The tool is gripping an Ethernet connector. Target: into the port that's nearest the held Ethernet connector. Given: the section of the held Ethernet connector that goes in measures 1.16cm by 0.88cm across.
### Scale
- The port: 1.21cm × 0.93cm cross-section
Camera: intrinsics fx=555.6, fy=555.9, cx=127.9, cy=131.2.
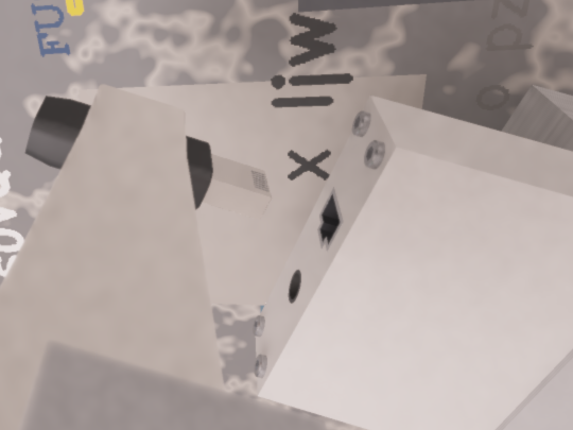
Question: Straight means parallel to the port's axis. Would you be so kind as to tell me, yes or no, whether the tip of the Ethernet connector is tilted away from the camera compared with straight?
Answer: Yes

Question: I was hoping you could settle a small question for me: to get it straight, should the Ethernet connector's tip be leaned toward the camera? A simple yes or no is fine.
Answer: Yes

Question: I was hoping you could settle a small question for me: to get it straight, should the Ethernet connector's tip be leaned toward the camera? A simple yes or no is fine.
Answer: Yes

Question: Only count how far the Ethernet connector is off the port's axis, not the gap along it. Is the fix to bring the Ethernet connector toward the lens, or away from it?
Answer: Away from the lens, 5.8 mm.

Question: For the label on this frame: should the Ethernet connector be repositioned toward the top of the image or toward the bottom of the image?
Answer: Bottom
